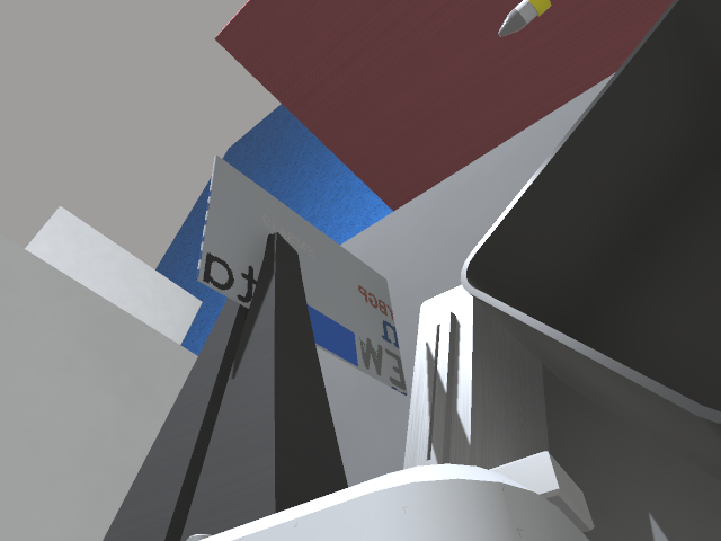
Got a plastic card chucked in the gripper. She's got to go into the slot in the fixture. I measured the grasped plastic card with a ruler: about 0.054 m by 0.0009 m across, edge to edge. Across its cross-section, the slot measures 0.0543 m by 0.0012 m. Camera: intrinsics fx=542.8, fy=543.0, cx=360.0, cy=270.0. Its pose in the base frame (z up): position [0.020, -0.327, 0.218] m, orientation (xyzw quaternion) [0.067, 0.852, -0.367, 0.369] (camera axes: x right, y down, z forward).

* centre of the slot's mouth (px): (434, 385)
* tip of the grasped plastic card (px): (395, 332)
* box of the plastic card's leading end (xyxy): [385, 282, 407, 392]
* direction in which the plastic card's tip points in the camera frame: [0.66, 0.47, 0.58]
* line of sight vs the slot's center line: 49°
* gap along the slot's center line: 12.4 mm
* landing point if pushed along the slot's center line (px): (416, 349)
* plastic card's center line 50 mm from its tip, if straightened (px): (298, 254)
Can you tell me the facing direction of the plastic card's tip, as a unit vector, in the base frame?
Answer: [0.05, -0.16, -0.99]
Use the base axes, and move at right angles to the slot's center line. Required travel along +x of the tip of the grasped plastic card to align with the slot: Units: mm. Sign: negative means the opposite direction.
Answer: -10.1
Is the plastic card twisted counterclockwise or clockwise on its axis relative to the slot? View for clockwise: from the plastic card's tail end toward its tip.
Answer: counterclockwise
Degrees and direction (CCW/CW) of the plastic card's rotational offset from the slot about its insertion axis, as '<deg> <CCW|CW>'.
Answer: 11 CCW
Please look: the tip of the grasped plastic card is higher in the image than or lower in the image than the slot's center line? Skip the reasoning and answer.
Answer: higher
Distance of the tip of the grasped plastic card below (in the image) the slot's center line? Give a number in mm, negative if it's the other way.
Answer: -6.5
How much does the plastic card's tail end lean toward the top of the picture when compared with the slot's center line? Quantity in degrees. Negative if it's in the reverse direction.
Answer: -4
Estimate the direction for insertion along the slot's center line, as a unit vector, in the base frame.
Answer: [0.00, 0.00, -1.00]
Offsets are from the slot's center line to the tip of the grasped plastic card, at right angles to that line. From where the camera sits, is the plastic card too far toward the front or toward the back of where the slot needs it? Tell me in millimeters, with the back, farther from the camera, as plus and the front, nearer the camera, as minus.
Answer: +20.9 mm
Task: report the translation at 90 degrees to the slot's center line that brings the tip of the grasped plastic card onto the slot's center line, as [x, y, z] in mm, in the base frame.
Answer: [-10.1, 19.4, 0.0]
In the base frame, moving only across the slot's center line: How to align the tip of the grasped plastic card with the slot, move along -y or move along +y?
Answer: +y
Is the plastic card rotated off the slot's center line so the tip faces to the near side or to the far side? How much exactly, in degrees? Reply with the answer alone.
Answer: far side, 8°
